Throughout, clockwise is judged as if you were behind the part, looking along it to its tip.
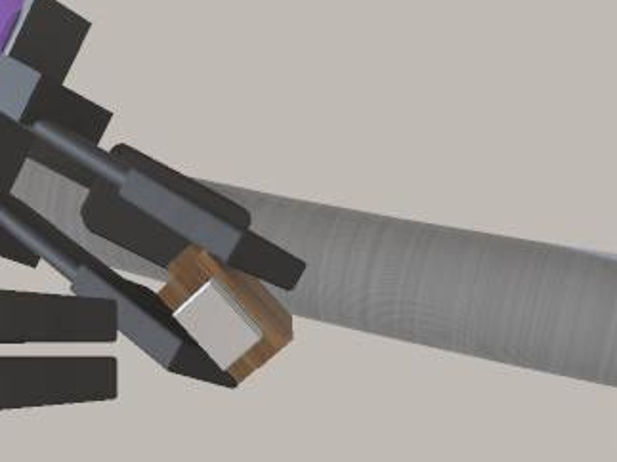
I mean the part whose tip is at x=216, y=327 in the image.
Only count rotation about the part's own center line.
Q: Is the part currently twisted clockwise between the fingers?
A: No
